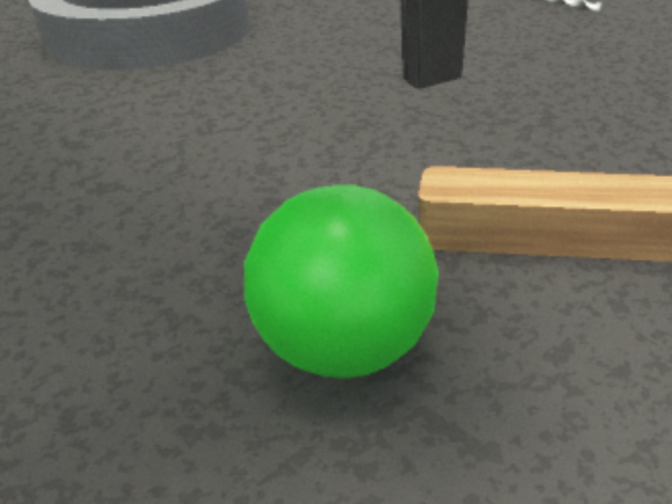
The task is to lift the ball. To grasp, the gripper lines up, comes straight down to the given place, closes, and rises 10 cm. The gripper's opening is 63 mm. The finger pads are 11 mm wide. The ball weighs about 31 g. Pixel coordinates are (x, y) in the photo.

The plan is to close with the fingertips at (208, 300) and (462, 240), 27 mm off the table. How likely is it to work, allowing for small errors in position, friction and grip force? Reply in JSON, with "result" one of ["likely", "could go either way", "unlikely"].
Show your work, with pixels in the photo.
Way in: clear.
The fingers overlap it by 20 mm from their tips.
Width at the pads: 45 mm
Once gripped, the pads press on it about 10° from head-on.
Weight: about 31 g
Center of mass: (342, 281), 0 mm horizontally from the middle of where it's gripped
The pads can hold that.
Answer: {"result": "likely"}
